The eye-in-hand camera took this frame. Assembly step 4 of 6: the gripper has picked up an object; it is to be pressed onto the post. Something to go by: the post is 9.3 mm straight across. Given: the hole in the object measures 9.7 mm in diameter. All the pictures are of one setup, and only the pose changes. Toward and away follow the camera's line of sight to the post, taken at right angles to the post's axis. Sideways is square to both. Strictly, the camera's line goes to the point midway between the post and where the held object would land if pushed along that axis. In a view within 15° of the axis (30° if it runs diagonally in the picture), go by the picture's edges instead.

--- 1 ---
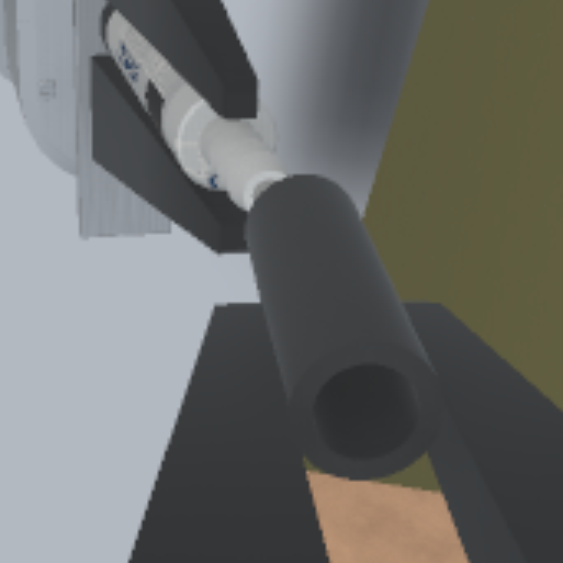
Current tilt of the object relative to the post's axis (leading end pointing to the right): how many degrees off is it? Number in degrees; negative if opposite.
8

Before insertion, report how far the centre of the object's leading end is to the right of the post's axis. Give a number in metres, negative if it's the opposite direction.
-0.0025
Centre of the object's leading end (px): [301, 228]
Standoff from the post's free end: 0.0272 m

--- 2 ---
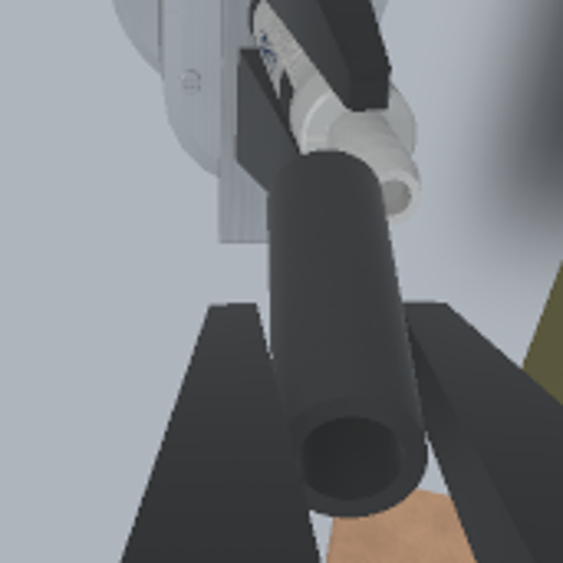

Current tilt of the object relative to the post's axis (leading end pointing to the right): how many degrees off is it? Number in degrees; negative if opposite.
8

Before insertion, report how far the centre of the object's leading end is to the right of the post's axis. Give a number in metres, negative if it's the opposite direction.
-0.0076
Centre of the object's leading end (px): [324, 201]
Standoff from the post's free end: 0.0039 m

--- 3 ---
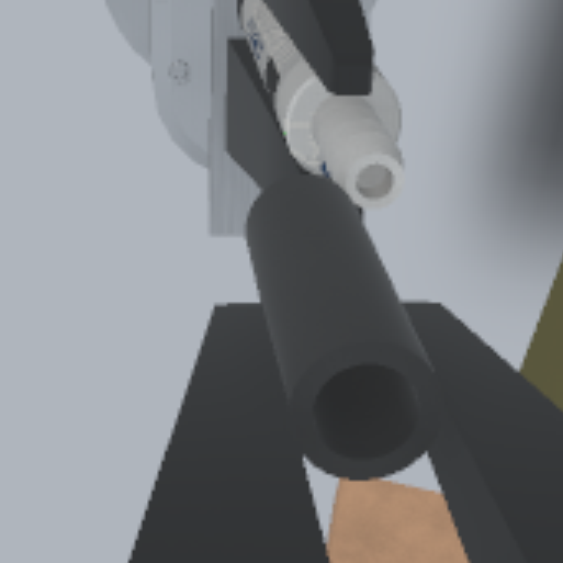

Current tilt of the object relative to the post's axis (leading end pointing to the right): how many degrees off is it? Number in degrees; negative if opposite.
0

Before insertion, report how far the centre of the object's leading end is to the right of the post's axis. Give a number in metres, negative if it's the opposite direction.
-0.0105
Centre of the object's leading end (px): [301, 228]
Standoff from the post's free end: 0.0024 m

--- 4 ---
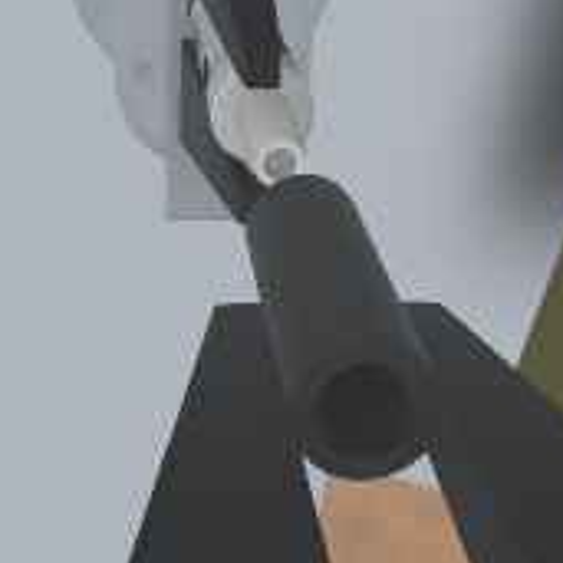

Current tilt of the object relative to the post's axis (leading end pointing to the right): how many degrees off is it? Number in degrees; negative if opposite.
0

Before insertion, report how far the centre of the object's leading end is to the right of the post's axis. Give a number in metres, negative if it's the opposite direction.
0.0000
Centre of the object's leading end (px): [301, 228]
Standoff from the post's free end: 0.0289 m

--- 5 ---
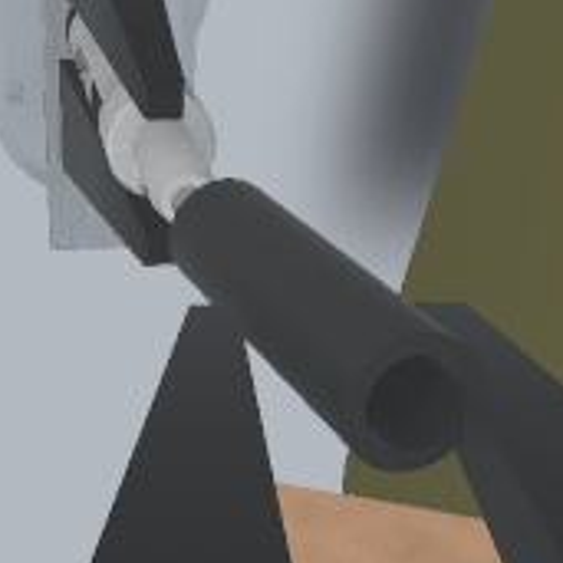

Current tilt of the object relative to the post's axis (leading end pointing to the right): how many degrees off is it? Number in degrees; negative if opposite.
-9

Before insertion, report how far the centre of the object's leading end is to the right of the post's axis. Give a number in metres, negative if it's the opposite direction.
0.0021
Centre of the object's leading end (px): [222, 233]
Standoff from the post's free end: 0.0128 m
